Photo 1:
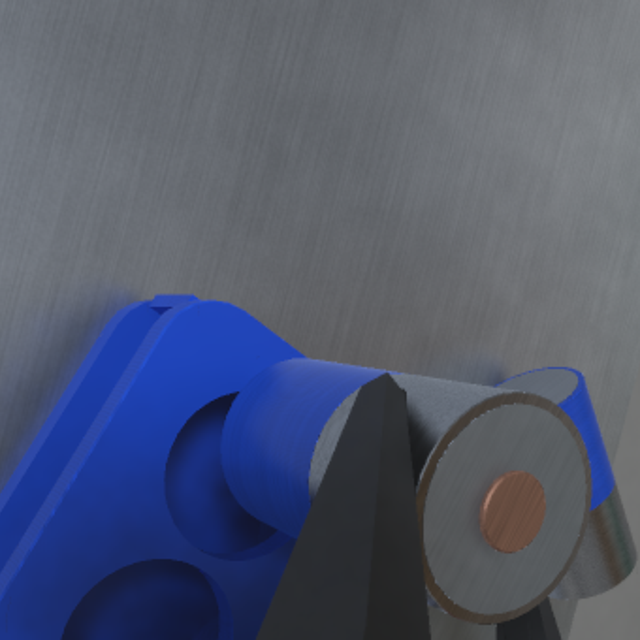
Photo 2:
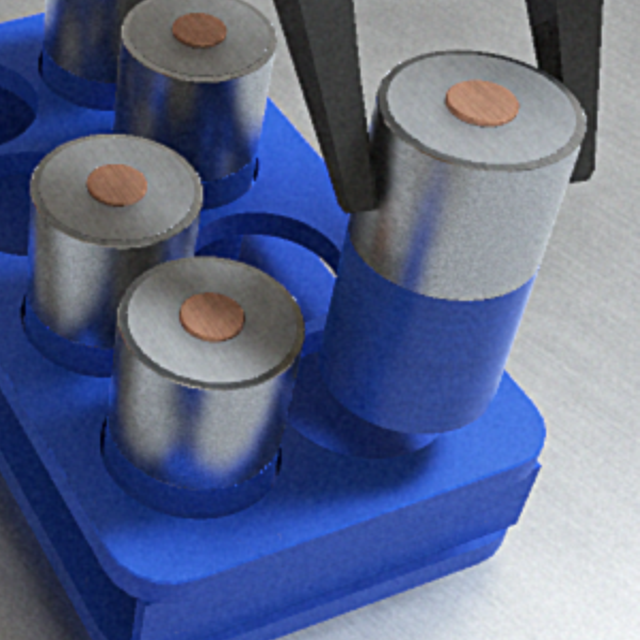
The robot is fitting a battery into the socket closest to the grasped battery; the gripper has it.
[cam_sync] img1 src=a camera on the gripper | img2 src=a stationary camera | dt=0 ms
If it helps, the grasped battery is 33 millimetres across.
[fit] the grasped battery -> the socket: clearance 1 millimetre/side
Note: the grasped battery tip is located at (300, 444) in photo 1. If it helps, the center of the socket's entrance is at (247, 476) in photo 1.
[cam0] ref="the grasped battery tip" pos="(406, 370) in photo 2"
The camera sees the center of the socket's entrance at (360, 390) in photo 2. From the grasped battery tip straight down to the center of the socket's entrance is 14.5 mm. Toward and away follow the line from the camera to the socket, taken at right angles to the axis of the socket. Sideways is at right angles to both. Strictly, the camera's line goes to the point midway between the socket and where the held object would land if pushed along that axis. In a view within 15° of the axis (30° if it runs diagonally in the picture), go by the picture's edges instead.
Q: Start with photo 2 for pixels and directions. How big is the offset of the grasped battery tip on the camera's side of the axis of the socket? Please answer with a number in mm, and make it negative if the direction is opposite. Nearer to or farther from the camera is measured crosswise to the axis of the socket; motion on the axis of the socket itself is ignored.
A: +6
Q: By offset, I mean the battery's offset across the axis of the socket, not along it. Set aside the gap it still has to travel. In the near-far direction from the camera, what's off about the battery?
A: It's too near the camera.
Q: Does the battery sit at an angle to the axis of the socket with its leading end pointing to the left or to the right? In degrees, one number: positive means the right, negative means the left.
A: +0.9
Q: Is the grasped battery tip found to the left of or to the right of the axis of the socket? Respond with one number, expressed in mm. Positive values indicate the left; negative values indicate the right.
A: -7
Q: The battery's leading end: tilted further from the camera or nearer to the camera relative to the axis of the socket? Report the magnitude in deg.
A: 2.0 degrees nearer
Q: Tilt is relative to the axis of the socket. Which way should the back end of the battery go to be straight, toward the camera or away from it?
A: Toward the camera, by 2.0°.
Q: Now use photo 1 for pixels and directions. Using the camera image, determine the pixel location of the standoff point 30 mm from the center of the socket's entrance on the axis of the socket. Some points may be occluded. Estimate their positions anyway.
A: (324, 503)
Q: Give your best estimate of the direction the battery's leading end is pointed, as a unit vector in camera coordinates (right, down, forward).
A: [-0.59, -0.18, 0.79]
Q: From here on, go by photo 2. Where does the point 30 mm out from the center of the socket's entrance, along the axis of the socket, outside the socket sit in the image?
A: (390, 282)
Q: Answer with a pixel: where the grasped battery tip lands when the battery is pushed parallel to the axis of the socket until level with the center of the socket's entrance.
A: (391, 420)
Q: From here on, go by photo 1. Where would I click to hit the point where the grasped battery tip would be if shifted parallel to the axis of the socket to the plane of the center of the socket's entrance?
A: (264, 435)
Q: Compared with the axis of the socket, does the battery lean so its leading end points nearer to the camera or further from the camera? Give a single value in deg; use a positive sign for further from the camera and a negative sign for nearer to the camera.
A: +1.3
